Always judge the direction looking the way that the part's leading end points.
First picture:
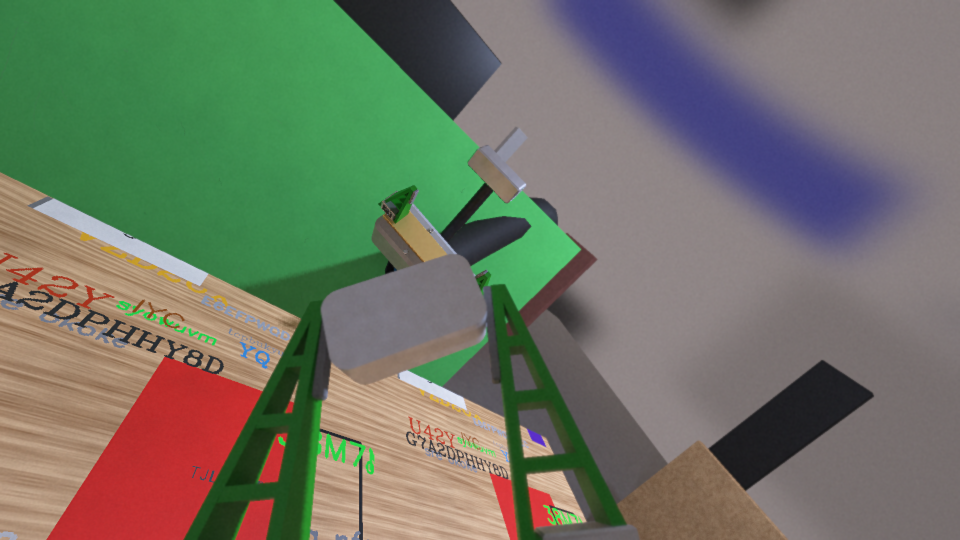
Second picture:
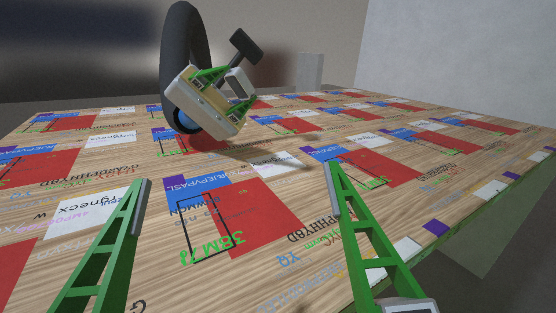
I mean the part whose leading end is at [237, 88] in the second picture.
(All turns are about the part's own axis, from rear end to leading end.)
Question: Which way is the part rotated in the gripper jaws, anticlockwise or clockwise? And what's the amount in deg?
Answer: anticlockwise, 16°
